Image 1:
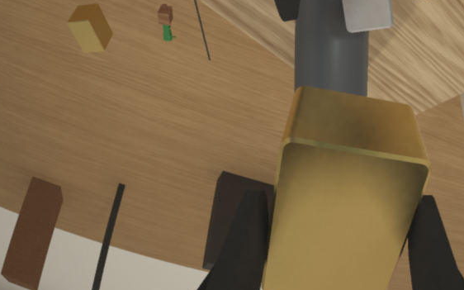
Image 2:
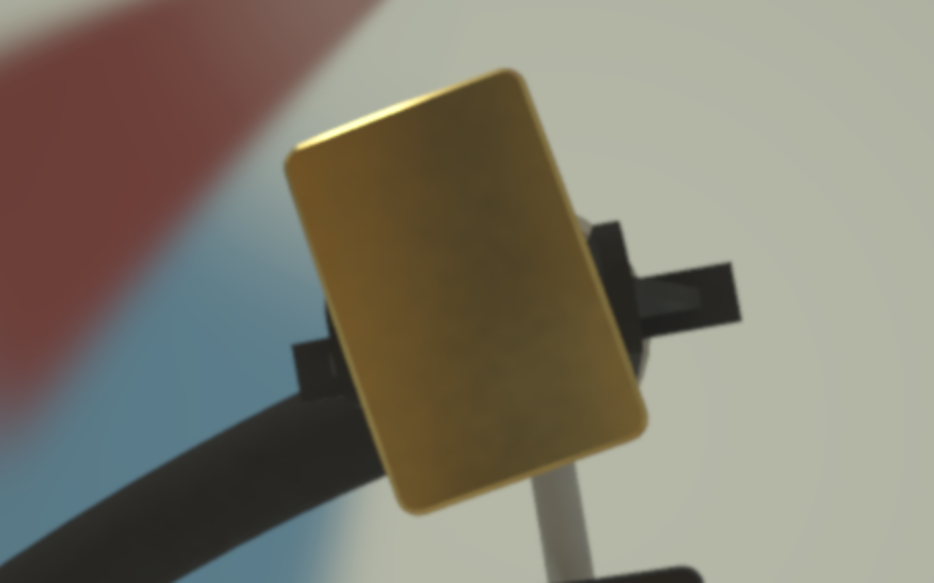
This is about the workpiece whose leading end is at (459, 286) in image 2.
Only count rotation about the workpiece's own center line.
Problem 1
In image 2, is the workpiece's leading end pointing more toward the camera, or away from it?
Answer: toward
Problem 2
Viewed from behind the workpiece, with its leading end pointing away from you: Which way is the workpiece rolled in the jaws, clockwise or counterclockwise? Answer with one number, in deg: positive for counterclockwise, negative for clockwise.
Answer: -9
